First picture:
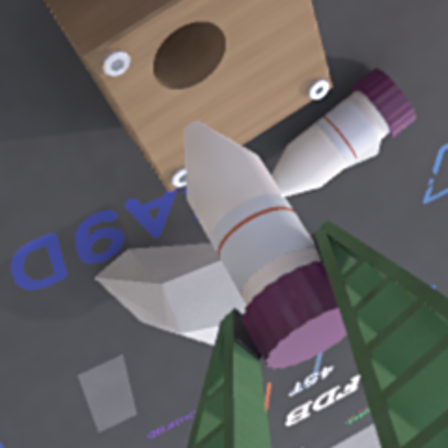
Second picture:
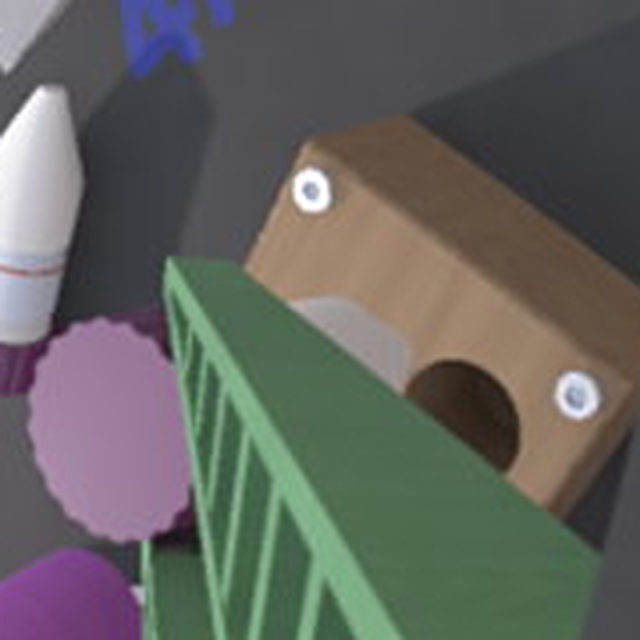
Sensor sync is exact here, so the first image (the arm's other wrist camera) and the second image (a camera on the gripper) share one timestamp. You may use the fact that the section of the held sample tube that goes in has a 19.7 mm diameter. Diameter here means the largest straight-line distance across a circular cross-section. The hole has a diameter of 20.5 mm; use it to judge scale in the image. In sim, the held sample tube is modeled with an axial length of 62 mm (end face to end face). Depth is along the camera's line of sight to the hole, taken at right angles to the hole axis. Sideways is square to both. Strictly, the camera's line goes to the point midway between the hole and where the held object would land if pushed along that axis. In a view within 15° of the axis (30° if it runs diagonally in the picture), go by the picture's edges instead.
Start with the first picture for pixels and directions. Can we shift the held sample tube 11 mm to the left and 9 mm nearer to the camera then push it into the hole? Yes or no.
No. That move goes the wrong way. Tilt the held sample tube's back end 5.4° to the right and 4.3° nearer to the camera, pivoting on its leading end. Shift the held sample tube 11 mm to the right and 9 mm nearer to the camera. Then slide it straight in.
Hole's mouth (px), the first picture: [190, 56]
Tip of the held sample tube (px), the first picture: [192, 128]
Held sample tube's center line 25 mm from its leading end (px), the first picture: [238, 203]
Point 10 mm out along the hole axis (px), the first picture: [209, 78]
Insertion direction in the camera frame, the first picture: [-0.48, -0.72, 0.51]
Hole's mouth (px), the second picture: [459, 425]
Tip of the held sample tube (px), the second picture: [398, 352]
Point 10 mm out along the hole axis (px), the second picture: [429, 445]
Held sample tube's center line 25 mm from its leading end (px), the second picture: [301, 379]
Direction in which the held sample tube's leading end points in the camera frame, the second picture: [0.69, -0.15, 0.70]
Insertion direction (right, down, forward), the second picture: [0.66, -0.27, 0.70]
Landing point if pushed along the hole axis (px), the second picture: [432, 333]
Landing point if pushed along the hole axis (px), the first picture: [172, 102]
